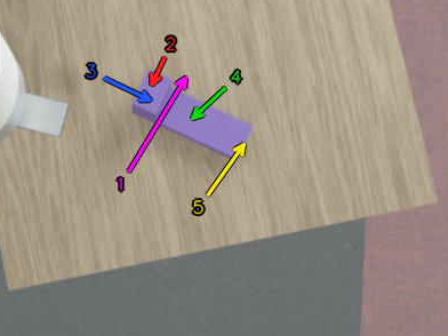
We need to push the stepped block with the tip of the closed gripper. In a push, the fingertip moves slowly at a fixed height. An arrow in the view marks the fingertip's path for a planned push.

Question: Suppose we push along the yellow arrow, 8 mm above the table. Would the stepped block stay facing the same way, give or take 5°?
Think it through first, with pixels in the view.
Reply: The push goes from [208, 194] to [243, 145].
In the view, it goes mostly up.
The center of mass is at [179, 111].
The push's line passes right of the center of mass.
Pushing up, right of the center of mass, turns it counterclockwise.
Answer: No
